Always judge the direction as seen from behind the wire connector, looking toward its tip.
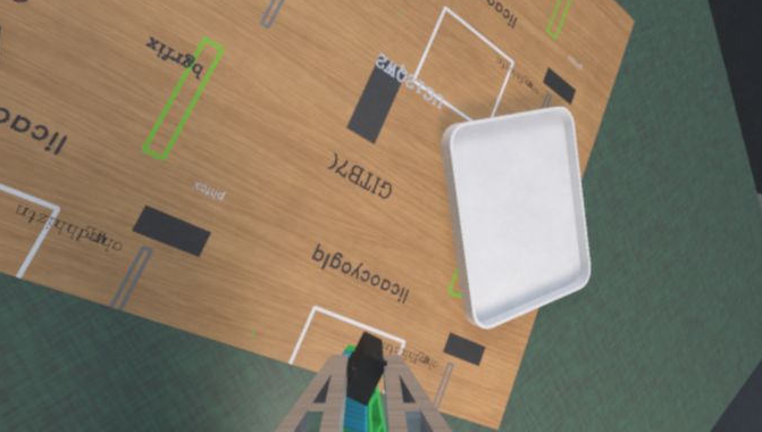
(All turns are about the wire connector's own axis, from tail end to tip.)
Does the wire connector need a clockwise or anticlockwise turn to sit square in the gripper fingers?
Anticlockwise
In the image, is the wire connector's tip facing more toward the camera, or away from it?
Away
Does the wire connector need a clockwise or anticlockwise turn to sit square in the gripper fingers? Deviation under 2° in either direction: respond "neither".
Anticlockwise
